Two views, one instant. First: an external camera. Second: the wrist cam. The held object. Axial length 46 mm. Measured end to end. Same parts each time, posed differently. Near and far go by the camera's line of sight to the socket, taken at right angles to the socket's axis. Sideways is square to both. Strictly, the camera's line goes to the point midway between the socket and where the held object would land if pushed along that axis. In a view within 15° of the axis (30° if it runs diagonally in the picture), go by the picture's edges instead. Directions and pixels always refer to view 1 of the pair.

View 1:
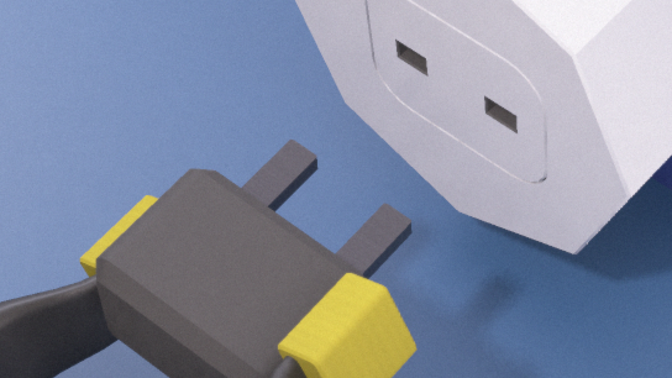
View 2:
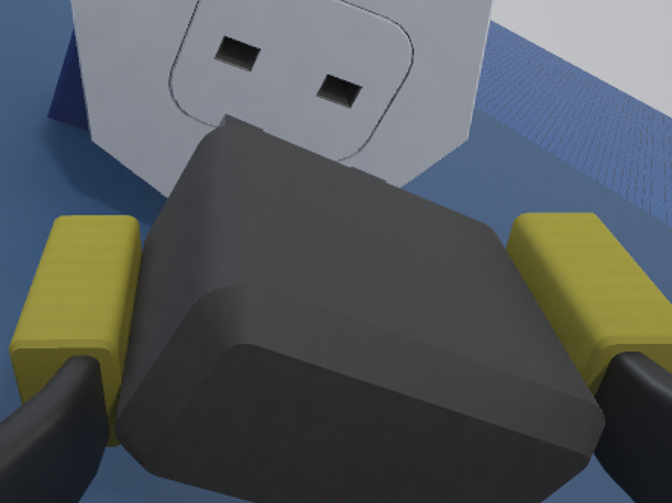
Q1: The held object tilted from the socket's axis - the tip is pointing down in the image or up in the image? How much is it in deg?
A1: 2 degrees up
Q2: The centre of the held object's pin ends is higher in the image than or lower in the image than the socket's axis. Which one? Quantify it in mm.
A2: 0 mm
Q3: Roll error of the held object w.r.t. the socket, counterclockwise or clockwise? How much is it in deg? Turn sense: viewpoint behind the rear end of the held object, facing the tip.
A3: 5 degrees clockwise
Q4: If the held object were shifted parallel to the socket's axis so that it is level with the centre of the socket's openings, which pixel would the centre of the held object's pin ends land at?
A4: [455, 86]

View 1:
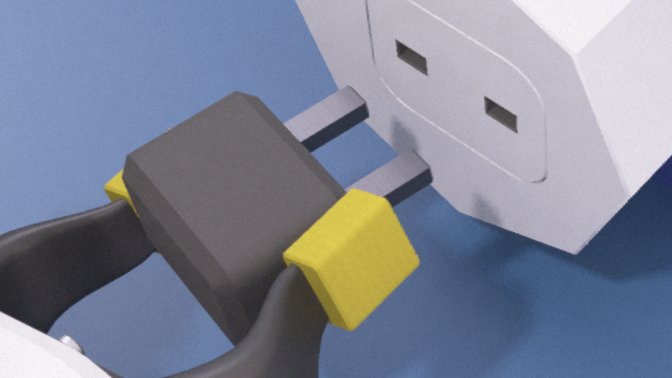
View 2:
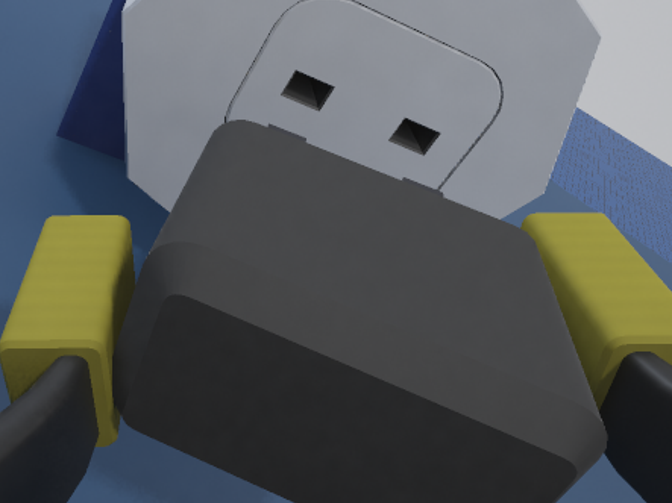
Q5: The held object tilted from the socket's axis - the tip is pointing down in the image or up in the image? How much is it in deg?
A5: 11 degrees down
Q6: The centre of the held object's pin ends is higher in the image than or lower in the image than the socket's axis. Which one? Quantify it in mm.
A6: 2 mm higher
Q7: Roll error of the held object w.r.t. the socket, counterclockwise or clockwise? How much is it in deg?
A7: 9 degrees counterclockwise
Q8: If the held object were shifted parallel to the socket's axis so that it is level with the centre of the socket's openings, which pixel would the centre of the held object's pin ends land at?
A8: [440, 85]

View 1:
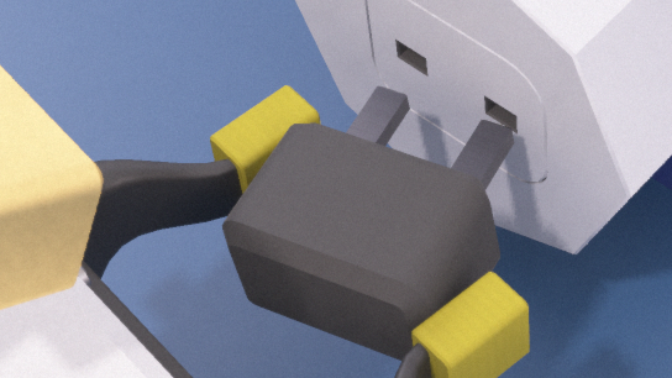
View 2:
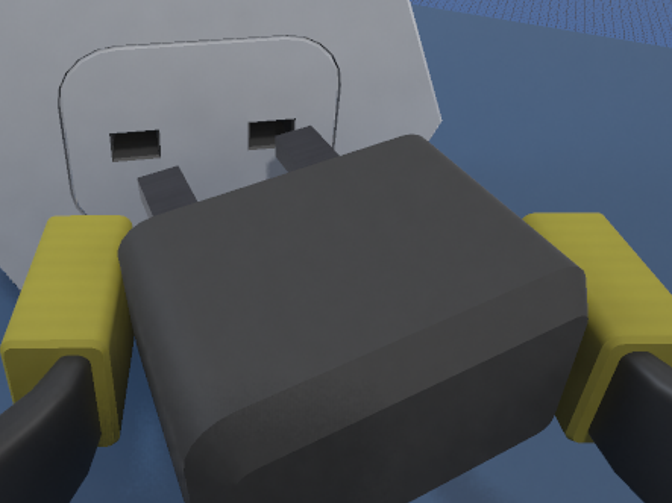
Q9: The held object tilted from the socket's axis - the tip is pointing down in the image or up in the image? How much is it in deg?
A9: 12 degrees up
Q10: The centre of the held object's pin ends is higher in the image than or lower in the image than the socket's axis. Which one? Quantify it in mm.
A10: 2 mm lower
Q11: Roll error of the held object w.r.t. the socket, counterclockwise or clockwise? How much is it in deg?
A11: 5 degrees counterclockwise
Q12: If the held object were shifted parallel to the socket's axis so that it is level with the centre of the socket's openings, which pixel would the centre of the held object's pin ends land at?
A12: [467, 92]

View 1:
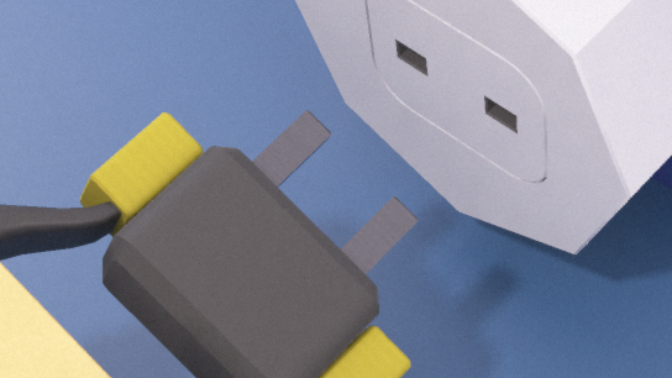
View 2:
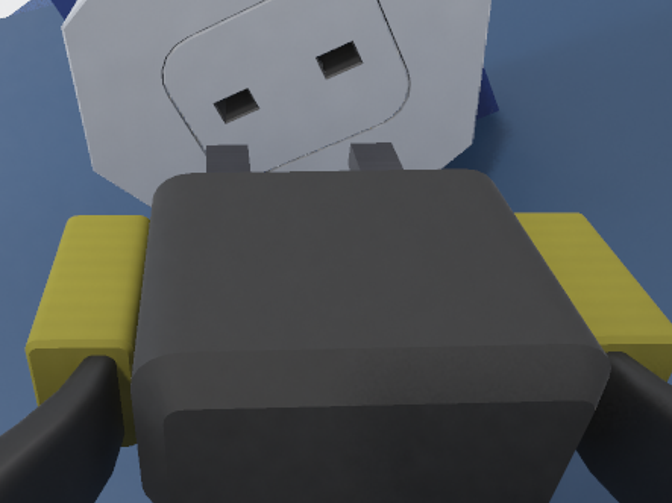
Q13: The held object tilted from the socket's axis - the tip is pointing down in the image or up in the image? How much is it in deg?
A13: 1 degree up
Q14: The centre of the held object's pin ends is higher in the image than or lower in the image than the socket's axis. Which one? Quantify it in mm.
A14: 1 mm higher
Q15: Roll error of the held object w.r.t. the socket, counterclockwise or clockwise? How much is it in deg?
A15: 27 degrees clockwise
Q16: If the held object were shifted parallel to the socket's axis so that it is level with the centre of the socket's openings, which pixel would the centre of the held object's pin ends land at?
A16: [454, 78]

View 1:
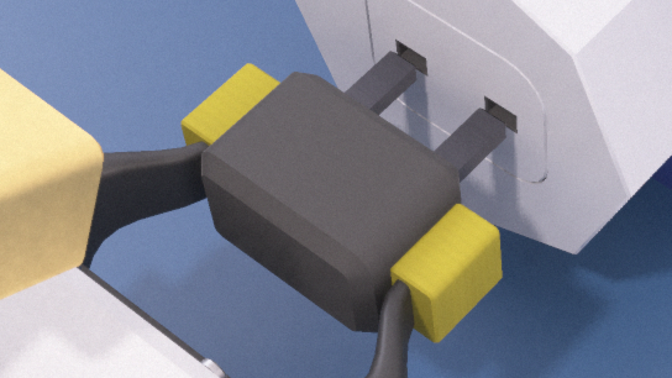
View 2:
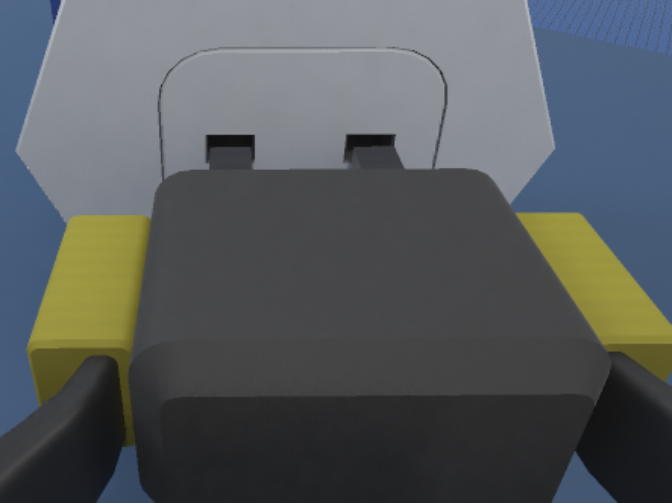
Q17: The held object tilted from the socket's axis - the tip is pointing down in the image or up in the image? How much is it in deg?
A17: 0 degrees
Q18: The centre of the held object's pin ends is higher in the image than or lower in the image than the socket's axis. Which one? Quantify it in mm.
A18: 0 mm
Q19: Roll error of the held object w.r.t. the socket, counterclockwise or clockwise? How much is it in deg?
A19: 0 degrees
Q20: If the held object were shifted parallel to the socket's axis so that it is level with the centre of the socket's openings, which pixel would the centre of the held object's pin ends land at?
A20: [455, 85]

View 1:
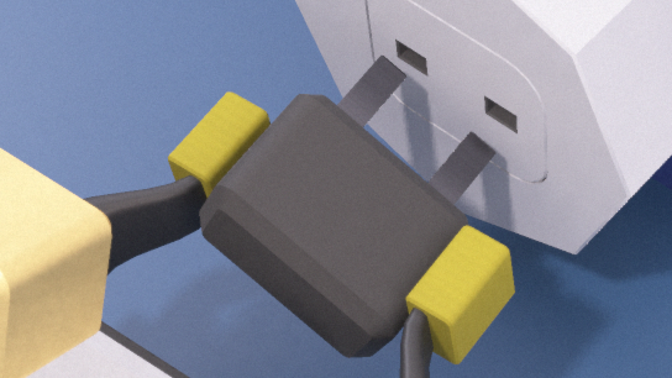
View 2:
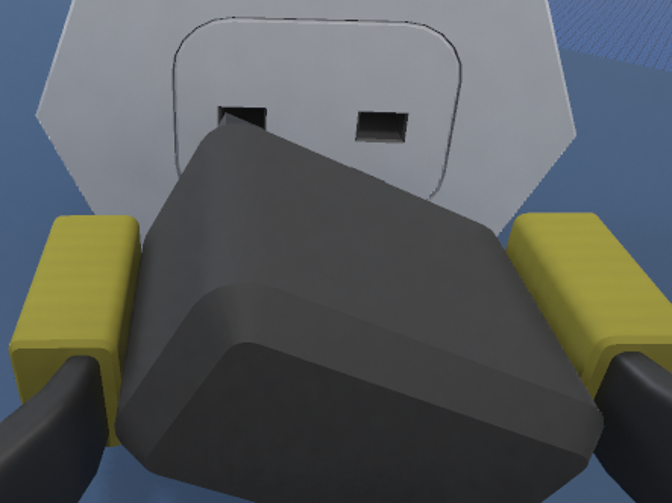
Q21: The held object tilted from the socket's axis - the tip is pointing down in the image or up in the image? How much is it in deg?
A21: 6 degrees up
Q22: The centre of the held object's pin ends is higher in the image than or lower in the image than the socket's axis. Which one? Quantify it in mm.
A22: 0 mm
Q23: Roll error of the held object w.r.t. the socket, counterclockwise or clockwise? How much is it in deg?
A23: 27 degrees clockwise
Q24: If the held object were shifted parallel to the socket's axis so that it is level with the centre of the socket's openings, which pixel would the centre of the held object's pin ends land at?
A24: [450, 93]
